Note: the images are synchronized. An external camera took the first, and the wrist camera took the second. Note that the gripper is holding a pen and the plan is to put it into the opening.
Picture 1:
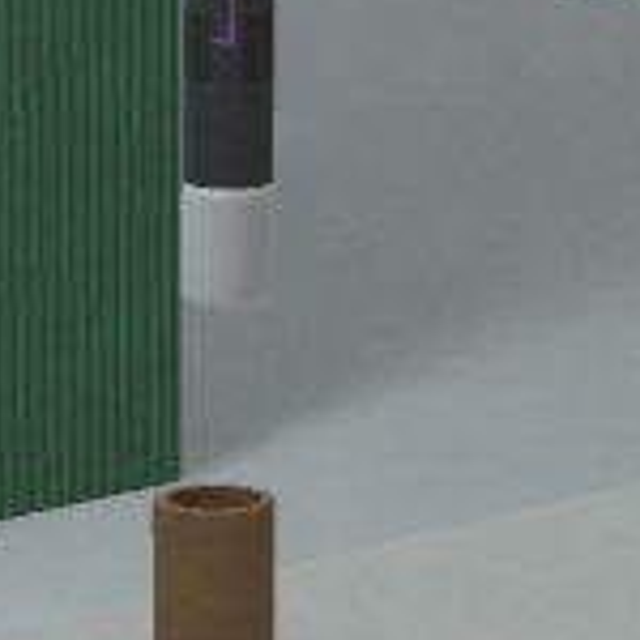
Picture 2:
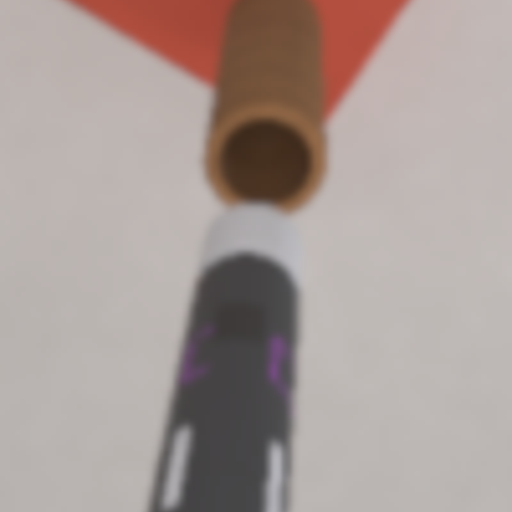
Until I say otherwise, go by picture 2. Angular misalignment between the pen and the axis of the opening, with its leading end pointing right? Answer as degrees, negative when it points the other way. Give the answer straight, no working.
+1
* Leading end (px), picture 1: (226, 300)
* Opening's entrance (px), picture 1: (214, 497)
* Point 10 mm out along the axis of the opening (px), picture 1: (214, 413)
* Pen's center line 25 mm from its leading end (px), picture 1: (228, 85)
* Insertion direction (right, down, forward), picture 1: [0.02, 0.96, 0.27]
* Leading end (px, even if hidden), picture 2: (253, 247)
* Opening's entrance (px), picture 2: (265, 162)
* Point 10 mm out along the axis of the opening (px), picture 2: (263, 192)
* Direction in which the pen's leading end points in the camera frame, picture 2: [-0.07, -0.32, 0.95]
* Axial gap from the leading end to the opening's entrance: 23.2 mm
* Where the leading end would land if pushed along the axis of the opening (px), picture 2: (258, 172)
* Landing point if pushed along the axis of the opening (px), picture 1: (226, 497)
